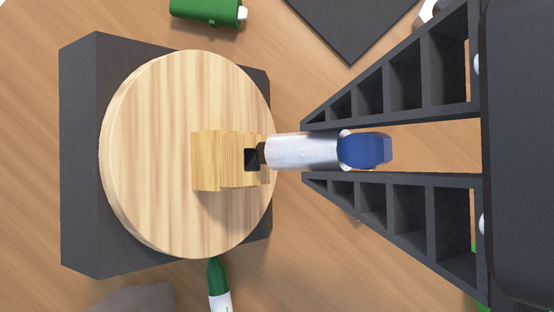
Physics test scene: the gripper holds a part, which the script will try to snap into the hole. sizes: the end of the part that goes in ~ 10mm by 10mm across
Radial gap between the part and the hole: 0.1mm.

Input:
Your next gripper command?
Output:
Roll the part 4.1° clockwise, as seen from its back end. Shift the part 3.2 mm toward the bottom of the picture and 1.9 mm toward the viewer. Then guide it straight in.
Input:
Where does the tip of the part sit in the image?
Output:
[260, 152]
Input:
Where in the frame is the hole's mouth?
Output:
[252, 159]
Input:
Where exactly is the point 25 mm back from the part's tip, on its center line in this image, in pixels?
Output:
[304, 151]
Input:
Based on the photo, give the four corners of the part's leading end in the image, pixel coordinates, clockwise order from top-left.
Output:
[255, 146], [265, 145], [265, 159], [256, 160]
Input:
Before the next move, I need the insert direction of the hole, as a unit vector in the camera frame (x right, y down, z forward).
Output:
[-0.76, 0.03, 0.65]
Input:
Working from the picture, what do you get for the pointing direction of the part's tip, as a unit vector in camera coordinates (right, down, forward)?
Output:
[-0.76, 0.02, 0.64]
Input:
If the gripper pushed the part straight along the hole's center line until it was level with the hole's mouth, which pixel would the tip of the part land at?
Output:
[255, 152]
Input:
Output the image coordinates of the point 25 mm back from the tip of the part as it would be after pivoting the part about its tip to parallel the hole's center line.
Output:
[304, 151]
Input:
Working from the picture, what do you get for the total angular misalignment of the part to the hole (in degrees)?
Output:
0.4
